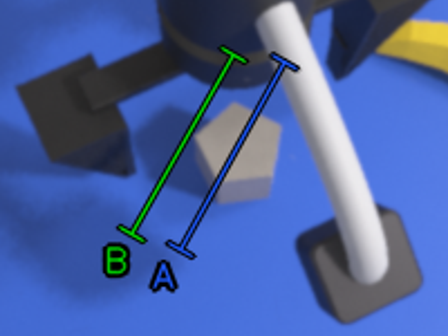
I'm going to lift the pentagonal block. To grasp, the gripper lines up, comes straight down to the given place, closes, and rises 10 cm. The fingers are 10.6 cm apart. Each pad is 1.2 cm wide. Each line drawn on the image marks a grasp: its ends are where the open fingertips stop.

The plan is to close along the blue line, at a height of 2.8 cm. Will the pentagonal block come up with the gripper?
Yes.
